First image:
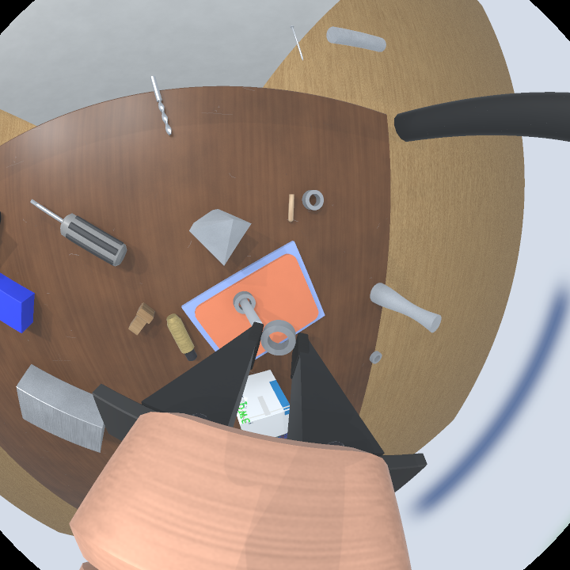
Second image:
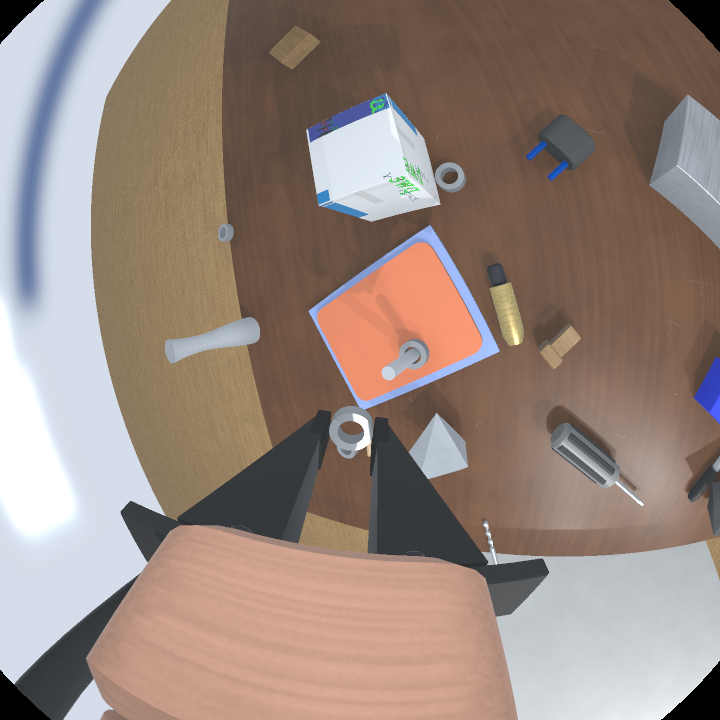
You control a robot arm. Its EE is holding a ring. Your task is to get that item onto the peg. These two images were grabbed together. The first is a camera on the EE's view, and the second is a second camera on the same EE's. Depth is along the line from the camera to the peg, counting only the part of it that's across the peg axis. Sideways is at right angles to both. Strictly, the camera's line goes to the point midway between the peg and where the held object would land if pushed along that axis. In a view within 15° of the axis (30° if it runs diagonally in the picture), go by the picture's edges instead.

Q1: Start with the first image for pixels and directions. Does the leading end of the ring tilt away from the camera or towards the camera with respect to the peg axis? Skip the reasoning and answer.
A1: away
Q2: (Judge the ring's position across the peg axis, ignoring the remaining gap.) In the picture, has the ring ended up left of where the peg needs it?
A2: No
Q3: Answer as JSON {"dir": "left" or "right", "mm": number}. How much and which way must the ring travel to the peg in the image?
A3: {"dir": "left", "mm": 9}
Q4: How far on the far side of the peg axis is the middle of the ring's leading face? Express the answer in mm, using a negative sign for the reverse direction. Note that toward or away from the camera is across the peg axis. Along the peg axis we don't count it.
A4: -11
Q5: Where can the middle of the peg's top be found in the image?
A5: (257, 325)
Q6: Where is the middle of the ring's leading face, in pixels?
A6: (279, 334)
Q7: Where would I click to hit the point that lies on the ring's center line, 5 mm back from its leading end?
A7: (278, 338)
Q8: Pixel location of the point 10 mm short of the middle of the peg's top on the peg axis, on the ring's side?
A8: (261, 332)
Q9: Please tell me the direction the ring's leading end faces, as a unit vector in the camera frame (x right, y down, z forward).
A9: [0.07, -0.28, 0.96]
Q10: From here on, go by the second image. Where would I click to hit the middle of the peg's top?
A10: (388, 373)
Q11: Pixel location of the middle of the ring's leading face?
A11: (352, 424)
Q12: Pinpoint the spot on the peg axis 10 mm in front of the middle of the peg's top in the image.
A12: (380, 378)
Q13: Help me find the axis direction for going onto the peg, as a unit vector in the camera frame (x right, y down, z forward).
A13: [0.49, -0.25, 0.83]
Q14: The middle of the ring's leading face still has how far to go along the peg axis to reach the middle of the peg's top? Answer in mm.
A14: 39 mm
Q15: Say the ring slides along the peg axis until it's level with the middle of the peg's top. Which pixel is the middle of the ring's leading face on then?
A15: (385, 396)
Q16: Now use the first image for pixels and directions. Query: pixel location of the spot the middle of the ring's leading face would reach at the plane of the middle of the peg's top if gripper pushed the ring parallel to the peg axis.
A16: (260, 308)
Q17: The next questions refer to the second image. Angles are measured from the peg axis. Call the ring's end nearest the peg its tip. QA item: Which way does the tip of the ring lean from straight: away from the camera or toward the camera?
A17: The tip leans 19° away from the camera.
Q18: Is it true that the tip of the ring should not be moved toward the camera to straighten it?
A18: No
